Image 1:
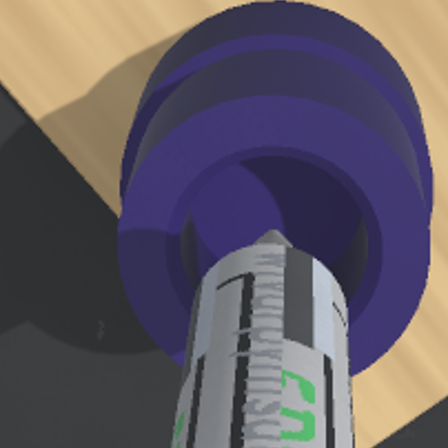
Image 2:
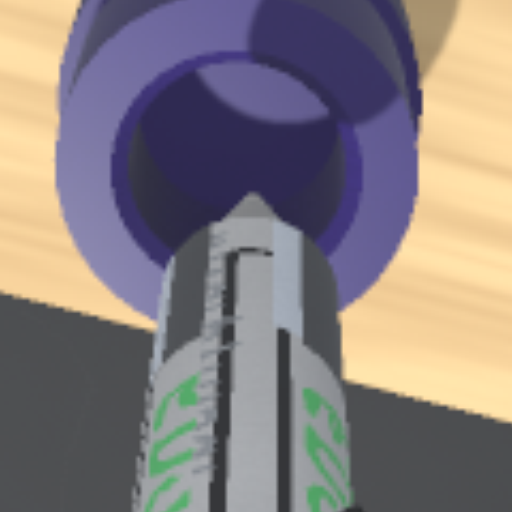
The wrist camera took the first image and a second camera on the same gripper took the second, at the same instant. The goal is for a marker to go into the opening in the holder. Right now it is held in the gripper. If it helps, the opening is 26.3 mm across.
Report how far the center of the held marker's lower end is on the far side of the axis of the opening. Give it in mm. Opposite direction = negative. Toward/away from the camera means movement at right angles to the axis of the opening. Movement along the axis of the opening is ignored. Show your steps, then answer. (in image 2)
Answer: Image 2: leading end at (253, 201), opening at (237, 176)
Image 1: leading end at (273, 235), opening at (274, 254)
Let g be the gap along the axis, d the offset away from image 2's camera, and s the offset to the right in image 2
s ≈ 2.0 mm
In image 2 it looks 2.7 mm out along the axis: 0.36 g + 0.93 d - 0.01 s = 2.7
In image 1 it looks -2.4 mm out along the axis: 0.36 g - 0.76 d - 0.54 s = -2.4
Solving: g = 1.4 mm, d = 2.4 mm
Final answer: 2.4
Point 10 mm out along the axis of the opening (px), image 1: (272, 282)
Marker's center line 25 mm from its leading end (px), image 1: (270, 309)
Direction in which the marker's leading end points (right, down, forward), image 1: [-0.01, -0.55, 0.83]
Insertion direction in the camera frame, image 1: [-0.01, -0.55, 0.83]
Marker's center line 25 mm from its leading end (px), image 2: (250, 289)
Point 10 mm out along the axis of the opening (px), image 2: (235, 209)
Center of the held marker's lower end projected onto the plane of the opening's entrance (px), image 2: (253, 196)
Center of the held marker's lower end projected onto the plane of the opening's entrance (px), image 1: (273, 232)
